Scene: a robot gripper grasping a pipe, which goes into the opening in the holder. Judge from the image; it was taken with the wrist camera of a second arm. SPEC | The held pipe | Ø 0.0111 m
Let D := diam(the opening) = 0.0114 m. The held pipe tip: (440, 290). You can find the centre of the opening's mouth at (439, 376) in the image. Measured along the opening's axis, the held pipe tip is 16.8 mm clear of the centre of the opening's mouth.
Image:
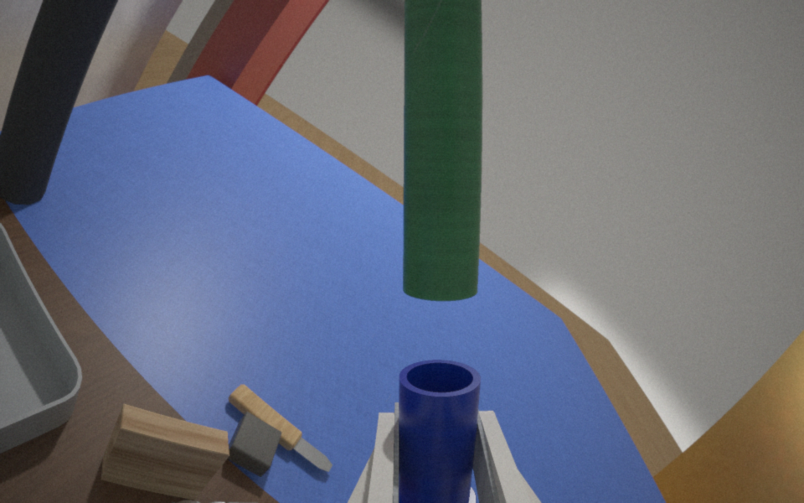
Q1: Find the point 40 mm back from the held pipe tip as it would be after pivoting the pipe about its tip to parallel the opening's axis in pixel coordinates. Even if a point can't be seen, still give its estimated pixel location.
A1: (443, 18)

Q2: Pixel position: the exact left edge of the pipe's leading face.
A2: (403, 289)

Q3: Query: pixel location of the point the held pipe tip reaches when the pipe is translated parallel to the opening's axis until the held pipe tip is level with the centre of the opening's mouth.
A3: (436, 390)

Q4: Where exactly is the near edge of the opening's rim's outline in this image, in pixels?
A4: (439, 392)

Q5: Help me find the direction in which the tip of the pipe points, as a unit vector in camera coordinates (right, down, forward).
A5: [-0.01, 0.98, 0.22]

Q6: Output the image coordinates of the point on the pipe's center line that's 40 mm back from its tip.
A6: (443, 18)

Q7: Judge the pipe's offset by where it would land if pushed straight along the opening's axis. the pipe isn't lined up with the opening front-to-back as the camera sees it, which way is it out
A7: forward, toward the camera

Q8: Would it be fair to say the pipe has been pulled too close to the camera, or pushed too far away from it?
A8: pulled

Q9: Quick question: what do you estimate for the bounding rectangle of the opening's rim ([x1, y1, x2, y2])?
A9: [406, 362, 473, 392]
